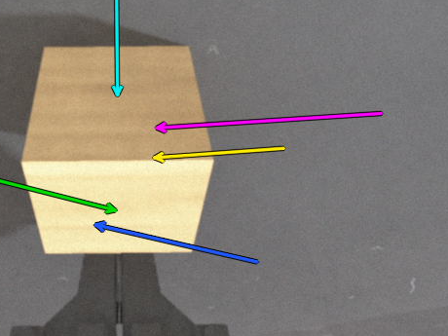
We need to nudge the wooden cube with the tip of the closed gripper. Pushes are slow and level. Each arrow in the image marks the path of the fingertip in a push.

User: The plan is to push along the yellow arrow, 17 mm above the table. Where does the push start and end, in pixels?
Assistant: From (283, 148) to (154, 157)

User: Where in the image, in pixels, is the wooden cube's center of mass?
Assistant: (117, 149)

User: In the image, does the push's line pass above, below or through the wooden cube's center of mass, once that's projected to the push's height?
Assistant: Through it

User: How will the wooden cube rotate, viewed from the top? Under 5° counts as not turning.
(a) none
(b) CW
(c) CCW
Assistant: a
